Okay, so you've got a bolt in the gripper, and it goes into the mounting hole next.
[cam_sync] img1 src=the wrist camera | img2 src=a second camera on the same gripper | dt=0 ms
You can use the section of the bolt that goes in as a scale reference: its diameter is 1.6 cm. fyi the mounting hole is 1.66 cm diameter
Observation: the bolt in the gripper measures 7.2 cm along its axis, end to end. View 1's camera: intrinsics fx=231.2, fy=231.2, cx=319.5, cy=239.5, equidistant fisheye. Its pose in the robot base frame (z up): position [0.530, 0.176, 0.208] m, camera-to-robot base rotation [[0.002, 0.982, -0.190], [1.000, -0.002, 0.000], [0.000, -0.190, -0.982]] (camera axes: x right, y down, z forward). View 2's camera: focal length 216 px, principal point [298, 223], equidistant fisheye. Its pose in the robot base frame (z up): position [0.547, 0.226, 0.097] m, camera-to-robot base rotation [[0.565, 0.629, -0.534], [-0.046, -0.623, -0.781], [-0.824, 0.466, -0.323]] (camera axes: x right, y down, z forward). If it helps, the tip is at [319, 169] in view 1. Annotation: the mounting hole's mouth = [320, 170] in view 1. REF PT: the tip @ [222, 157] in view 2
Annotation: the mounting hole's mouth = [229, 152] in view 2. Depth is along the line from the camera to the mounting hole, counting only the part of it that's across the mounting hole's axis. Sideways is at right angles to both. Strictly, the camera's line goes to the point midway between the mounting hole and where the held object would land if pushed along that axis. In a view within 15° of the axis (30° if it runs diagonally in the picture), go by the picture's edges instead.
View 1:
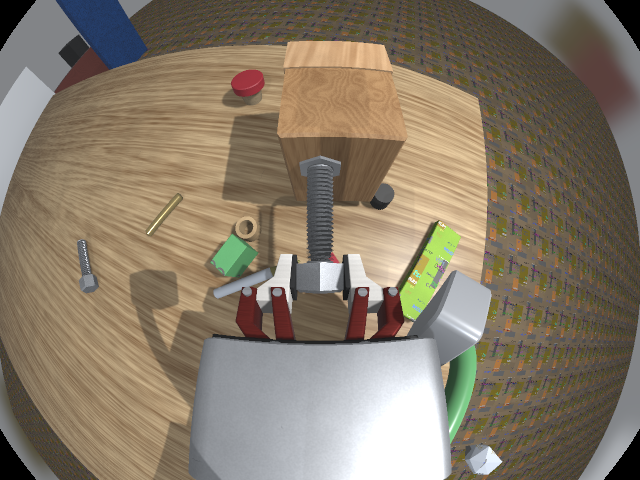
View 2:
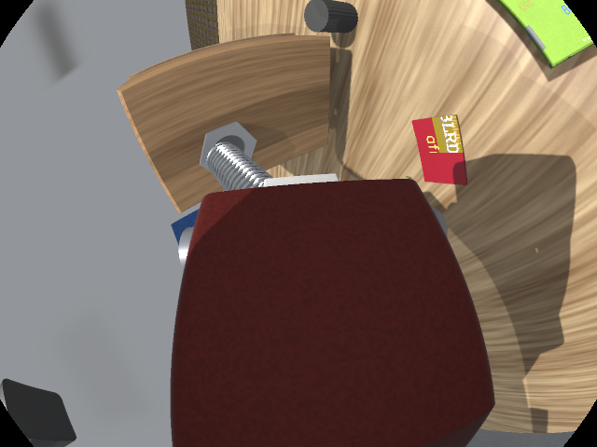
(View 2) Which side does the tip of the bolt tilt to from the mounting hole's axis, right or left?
left
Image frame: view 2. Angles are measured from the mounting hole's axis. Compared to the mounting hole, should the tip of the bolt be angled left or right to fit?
Right.
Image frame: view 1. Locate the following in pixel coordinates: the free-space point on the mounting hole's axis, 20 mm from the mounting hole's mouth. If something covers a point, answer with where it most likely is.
[320, 199]
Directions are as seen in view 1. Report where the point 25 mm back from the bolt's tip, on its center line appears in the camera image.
[319, 208]
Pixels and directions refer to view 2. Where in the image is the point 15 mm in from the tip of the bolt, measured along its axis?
[236, 172]
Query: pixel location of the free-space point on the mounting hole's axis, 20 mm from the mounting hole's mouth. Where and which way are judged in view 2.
[246, 172]
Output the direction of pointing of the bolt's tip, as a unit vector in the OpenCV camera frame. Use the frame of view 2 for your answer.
[-0.62, -0.60, 0.51]
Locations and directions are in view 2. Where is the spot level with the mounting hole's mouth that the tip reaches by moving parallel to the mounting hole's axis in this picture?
[220, 156]
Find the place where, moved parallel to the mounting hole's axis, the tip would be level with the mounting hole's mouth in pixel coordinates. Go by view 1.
[319, 166]
